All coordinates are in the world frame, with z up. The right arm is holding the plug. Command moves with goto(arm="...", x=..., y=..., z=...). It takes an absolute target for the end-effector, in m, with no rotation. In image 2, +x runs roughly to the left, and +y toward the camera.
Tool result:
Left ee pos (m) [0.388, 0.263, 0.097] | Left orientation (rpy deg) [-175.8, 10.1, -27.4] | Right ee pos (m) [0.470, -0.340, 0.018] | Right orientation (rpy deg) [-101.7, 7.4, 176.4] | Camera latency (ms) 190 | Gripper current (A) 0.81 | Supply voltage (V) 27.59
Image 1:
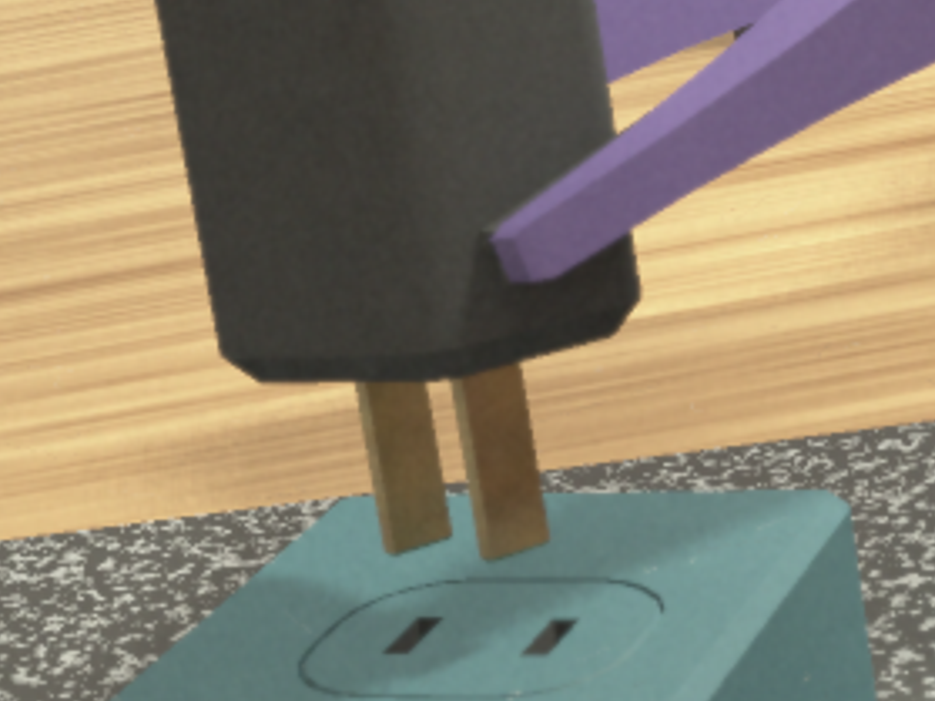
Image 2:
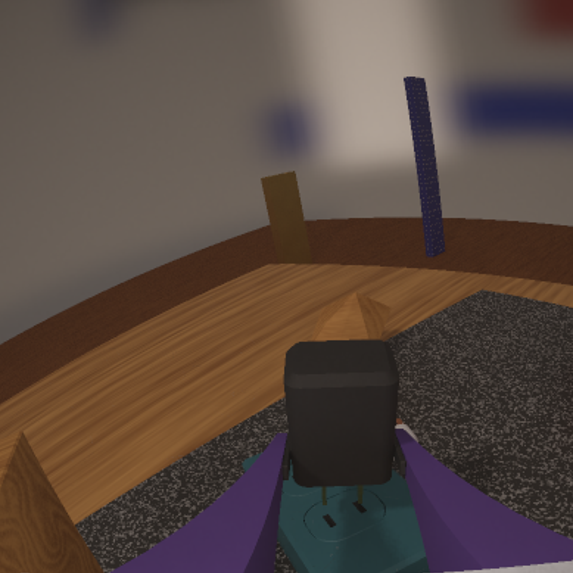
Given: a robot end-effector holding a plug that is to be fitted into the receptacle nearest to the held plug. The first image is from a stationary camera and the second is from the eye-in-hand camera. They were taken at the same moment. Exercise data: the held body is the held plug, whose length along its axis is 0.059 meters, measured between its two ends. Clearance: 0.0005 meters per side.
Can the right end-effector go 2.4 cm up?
goto(arm="right", x=0.470, y=-0.340, z=0.042)
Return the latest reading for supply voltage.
27.59 V
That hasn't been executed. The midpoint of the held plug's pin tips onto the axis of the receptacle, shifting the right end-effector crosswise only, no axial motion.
goto(arm="right", x=0.470, y=-0.340, z=0.018)
